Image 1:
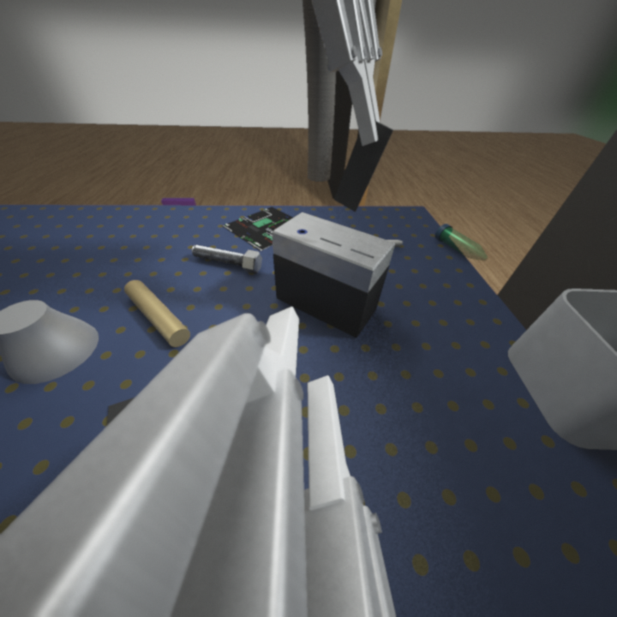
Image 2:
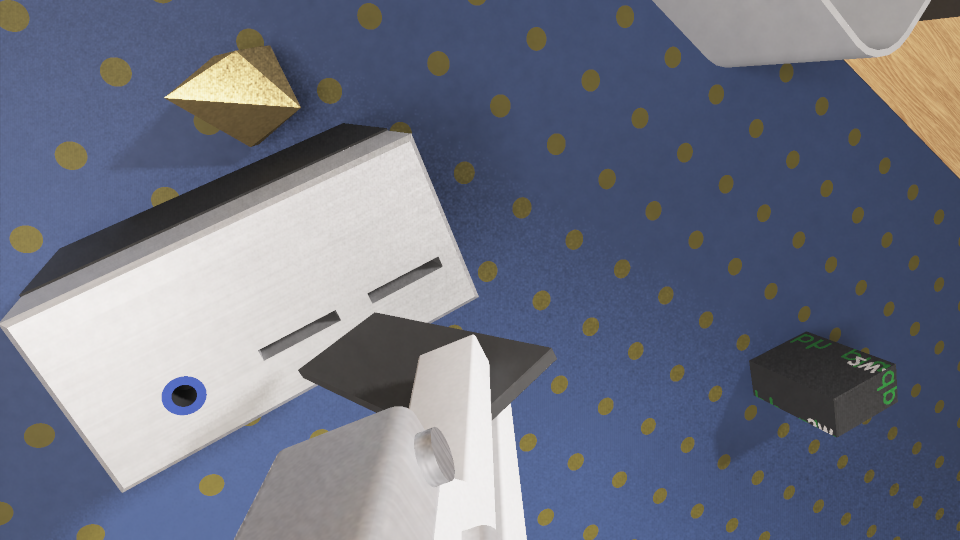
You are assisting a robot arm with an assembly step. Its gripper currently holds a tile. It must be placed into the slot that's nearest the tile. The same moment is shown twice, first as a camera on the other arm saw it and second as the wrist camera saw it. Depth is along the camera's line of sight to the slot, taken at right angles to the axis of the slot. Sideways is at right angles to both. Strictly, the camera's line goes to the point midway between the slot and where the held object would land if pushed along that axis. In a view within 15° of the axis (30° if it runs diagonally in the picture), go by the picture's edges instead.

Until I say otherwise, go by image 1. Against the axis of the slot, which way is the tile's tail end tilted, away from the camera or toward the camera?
Toward
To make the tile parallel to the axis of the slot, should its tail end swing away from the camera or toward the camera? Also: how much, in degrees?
Away, 3 deg
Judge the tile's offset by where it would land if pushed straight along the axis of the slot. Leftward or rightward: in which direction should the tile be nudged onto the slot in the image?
Leftward
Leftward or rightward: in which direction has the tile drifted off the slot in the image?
Rightward
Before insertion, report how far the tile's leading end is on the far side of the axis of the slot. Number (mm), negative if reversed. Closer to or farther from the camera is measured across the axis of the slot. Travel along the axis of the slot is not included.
2.6
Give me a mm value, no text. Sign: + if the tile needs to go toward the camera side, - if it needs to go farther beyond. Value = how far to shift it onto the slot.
2.6
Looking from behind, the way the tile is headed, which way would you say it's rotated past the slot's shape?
Counterclockwise.
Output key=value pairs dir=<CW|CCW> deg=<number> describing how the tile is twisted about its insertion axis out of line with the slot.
dir=CCW deg=4
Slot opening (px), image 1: [330, 242]
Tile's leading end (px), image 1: [344, 205]
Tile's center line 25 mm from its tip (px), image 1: [357, 175]
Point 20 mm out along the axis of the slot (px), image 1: [332, 221]
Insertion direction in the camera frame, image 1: [-0.03, 0.70, 0.71]
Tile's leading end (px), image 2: [339, 343]
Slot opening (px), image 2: [300, 335]
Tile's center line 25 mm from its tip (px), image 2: [393, 361]
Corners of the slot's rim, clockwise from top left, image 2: [257, 350], [335, 309], [341, 320], [263, 361]
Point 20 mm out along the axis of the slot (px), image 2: [313, 361]
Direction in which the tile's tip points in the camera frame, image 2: [-0.57, -0.03, 0.82]
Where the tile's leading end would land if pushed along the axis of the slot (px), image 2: [313, 303]
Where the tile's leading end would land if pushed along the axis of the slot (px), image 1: [340, 241]
